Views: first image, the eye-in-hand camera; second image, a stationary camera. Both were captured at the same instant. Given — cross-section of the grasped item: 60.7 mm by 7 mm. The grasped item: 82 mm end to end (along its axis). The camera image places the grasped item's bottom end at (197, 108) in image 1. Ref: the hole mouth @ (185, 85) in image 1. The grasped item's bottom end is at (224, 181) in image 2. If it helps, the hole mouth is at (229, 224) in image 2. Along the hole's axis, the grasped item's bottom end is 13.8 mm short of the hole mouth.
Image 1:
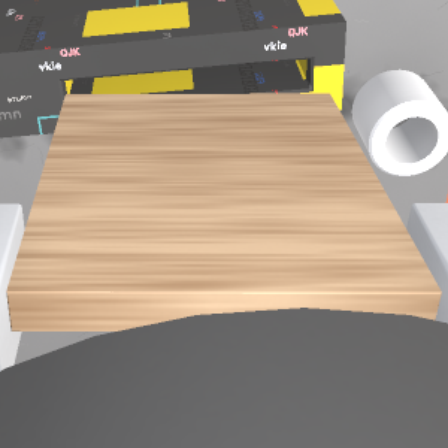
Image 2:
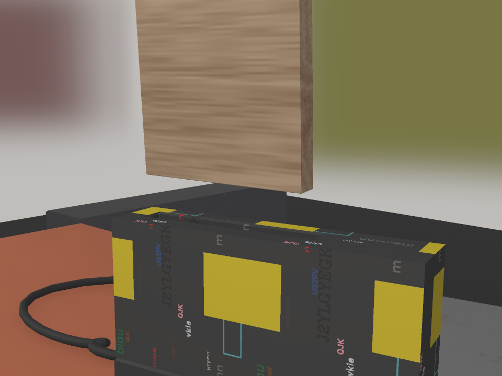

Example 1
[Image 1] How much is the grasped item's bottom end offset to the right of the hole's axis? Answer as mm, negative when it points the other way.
2
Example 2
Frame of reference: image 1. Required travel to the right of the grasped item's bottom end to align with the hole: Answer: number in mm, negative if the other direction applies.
-2
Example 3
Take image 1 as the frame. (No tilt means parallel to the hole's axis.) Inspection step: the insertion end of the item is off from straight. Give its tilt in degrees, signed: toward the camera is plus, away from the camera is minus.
-4°
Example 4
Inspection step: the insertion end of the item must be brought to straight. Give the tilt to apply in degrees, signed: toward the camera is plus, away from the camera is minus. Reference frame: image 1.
4°
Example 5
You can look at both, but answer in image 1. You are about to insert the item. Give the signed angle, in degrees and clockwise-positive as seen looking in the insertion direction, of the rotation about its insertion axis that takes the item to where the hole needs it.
-5°
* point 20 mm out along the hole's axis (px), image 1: (188, 120)
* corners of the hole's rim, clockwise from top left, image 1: (61, 82), (311, 59), (310, 89), (65, 110)
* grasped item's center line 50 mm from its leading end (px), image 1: (209, 208)
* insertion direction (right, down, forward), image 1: [0.01, -0.58, 0.81]
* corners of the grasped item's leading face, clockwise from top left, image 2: (146, 174), (160, 170), (313, 189), (301, 194)
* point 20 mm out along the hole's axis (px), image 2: (229, 162)
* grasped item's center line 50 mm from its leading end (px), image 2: (217, 19)
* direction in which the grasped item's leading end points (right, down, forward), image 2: [0.03, 0.97, 0.22]
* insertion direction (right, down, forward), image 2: [0.00, 0.99, 0.17]
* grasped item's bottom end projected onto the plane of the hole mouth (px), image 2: (224, 223)
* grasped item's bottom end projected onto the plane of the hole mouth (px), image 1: (194, 84)
